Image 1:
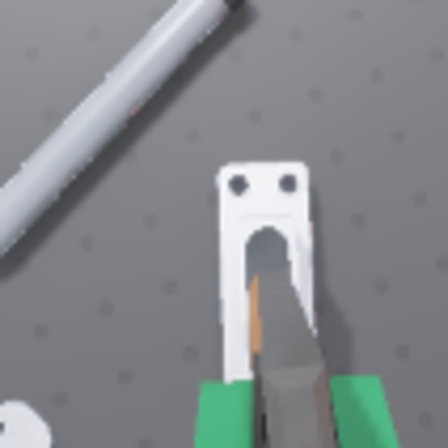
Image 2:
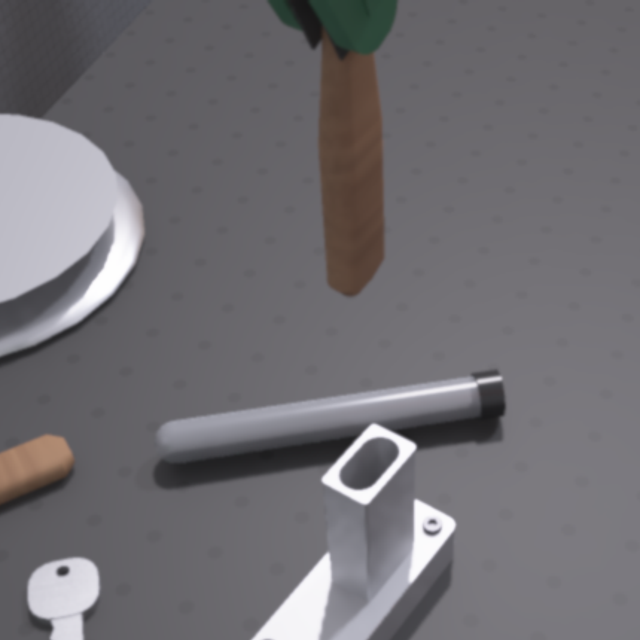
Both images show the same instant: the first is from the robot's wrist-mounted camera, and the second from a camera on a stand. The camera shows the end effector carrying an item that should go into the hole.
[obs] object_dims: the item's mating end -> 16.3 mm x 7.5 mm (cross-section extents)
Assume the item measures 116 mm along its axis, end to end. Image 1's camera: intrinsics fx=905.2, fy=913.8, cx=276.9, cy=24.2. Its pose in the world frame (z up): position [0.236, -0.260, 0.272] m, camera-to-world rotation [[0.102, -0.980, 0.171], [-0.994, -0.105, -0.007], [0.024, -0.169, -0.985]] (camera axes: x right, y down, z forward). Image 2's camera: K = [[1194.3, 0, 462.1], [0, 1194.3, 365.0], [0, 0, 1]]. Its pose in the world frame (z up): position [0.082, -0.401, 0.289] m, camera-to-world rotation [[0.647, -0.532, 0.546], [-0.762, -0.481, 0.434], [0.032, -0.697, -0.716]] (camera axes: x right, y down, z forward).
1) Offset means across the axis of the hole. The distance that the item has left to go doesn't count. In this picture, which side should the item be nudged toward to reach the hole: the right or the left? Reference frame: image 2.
It should be nudged toward the right.
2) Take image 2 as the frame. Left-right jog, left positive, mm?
-1 mm
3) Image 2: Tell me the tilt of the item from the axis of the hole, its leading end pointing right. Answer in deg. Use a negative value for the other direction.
0
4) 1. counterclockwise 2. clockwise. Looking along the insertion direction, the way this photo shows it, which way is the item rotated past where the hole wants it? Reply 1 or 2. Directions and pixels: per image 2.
1
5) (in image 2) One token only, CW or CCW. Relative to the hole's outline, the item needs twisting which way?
CW
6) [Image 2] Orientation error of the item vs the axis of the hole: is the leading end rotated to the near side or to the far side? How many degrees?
0 degrees
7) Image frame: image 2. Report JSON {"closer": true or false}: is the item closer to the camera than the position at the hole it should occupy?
{"closer": true}
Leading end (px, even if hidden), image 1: (274, 320)
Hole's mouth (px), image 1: (268, 269)
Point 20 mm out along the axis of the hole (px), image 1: (269, 278)
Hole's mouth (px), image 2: (369, 463)
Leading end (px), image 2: (357, 282)
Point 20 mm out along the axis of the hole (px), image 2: (367, 409)
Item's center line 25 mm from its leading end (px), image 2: (352, 187)
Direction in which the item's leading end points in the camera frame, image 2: [-0.03, 0.70, 0.72]
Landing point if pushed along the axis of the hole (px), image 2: (364, 468)
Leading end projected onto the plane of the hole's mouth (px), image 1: (269, 279)
